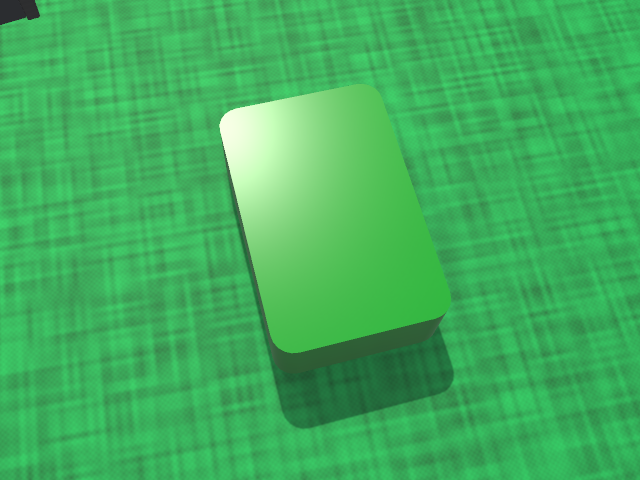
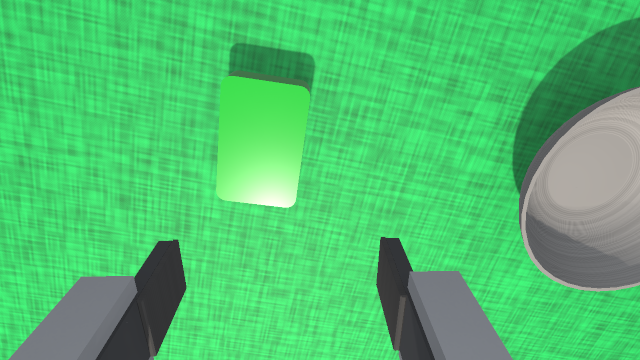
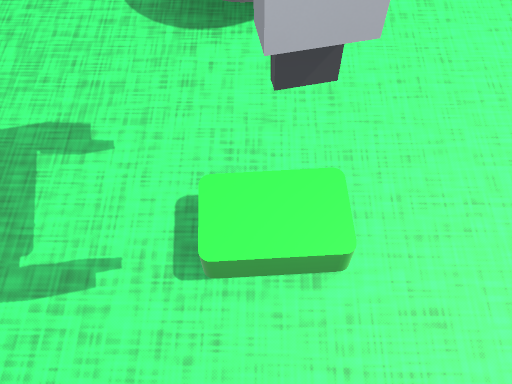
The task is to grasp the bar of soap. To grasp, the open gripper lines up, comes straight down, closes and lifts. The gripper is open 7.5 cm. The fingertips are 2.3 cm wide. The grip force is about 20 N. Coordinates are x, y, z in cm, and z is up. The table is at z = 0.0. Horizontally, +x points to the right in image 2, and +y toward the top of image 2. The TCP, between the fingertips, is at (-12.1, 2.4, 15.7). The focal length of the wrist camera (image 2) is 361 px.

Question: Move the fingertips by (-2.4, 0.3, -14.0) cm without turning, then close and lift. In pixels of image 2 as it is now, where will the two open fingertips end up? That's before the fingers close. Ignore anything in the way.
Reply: (208, 143) and (310, 143)

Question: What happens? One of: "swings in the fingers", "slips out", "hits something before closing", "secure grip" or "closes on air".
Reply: secure grip

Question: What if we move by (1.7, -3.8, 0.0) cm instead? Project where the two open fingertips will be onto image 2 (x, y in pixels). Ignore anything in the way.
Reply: (237, 337) and (411, 333)

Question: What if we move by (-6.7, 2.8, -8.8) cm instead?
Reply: (103, 130) and (237, 130)

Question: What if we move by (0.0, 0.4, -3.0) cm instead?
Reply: (202, 215) and (366, 214)

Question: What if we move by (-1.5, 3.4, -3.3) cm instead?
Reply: (158, 151) and (334, 151)

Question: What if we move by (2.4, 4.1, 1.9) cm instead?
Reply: (223, 188) and (477, 186)

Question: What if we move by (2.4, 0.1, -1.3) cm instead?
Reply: (250, 241) and (428, 239)

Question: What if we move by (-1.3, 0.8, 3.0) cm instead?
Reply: (102, 306) and (355, 301)
